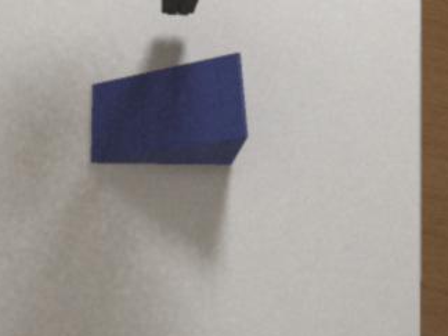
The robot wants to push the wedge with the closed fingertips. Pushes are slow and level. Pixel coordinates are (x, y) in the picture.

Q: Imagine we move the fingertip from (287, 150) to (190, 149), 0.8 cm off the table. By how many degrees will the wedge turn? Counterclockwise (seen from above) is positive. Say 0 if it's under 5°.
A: -31
